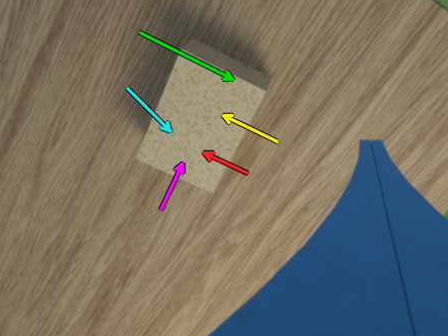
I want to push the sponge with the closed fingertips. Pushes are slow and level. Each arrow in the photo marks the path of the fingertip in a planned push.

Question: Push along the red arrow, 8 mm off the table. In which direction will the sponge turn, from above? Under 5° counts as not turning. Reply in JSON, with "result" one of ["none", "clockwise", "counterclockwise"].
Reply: {"result": "clockwise"}
